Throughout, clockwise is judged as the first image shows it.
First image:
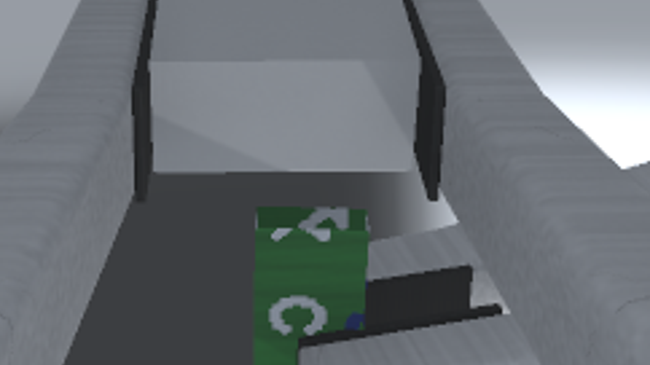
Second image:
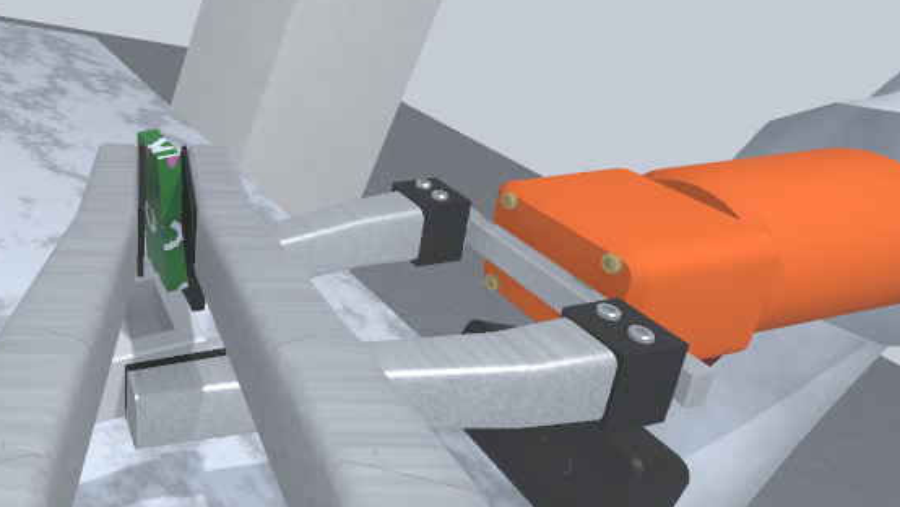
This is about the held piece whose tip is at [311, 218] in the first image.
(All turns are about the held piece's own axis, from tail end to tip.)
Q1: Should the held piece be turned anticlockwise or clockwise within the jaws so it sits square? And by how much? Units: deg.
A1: anticlockwise, 17°
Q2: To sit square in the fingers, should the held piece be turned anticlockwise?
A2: yes
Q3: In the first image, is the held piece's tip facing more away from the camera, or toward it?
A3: toward
